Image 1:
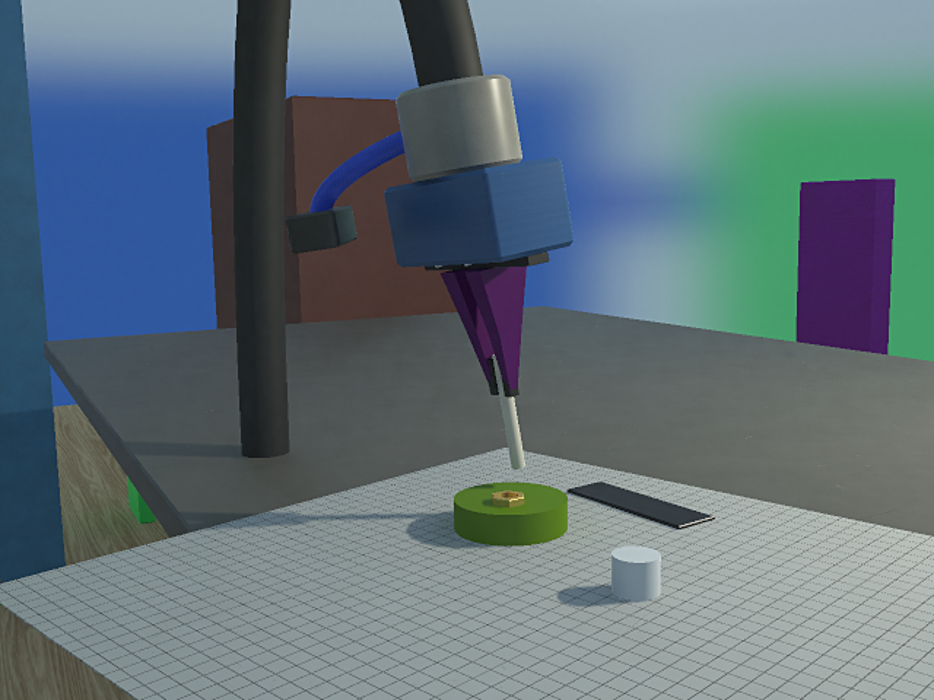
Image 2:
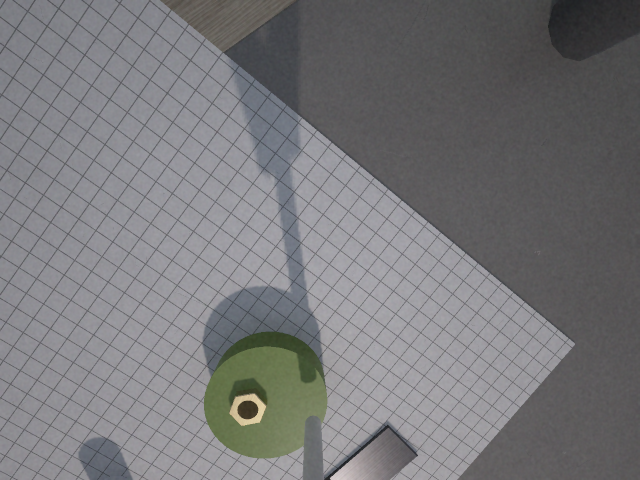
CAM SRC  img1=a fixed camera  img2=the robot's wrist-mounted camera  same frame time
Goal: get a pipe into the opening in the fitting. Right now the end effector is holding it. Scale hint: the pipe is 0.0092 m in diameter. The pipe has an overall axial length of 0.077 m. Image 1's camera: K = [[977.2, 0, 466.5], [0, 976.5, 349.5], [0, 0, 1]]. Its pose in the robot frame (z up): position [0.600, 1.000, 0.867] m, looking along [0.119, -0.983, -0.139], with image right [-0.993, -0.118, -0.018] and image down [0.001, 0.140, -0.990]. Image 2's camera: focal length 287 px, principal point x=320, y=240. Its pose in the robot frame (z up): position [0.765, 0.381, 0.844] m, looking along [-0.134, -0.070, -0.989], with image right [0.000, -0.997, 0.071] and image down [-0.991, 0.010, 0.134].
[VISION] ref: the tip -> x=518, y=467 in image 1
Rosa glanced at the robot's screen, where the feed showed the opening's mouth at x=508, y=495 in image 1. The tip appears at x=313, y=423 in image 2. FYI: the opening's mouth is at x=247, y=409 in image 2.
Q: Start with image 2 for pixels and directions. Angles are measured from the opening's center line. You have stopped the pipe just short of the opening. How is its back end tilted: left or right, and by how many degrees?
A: Left, 3.4°
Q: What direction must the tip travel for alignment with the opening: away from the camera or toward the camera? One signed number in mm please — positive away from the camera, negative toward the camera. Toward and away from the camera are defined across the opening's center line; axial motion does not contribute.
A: -0.4
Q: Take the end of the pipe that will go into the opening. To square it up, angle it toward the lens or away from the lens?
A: Toward the lens
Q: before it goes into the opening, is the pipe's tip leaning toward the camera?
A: no
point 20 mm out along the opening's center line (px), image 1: x=507, y=463
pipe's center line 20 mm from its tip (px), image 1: x=513, y=438
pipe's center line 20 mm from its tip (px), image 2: x=313, y=449
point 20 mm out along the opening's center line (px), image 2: x=240, y=438
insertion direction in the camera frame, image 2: [-0.07, -0.13, 0.99]
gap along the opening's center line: 8.2 mm
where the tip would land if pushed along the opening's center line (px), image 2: x=312, y=413
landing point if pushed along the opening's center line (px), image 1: x=518, y=479
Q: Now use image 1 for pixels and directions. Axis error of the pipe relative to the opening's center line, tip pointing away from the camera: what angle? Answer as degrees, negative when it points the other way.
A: 2.0
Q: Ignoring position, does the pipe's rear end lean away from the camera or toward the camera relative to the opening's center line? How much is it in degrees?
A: toward, 2.0°
